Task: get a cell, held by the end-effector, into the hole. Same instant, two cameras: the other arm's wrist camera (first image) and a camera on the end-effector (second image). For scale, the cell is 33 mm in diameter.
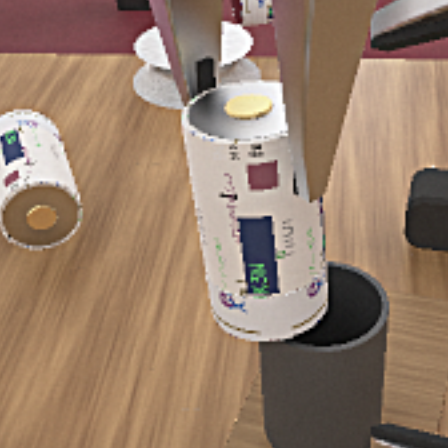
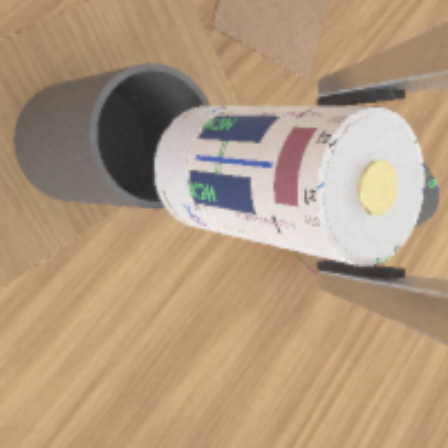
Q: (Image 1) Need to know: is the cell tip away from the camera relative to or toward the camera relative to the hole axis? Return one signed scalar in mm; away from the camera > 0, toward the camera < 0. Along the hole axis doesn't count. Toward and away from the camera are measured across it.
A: -2.9

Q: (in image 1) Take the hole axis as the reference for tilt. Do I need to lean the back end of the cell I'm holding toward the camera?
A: Yes.

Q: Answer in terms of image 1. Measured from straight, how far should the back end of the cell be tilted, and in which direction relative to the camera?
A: 3°, toward the camera
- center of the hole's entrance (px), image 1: [322, 303]
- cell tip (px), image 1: [270, 302]
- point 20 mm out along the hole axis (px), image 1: [323, 250]
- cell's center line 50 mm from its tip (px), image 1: [253, 148]
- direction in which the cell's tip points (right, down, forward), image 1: [0.04, 0.81, 0.58]
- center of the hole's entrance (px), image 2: [157, 136]
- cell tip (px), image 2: [206, 167]
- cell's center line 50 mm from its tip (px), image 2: [337, 182]
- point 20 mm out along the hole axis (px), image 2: [200, 133]
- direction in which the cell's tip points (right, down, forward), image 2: [-0.65, -0.09, 0.75]
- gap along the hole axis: 3.5 mm
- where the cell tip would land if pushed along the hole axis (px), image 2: [199, 167]
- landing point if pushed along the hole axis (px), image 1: [270, 311]

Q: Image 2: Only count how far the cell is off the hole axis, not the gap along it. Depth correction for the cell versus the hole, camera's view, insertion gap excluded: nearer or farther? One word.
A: nearer
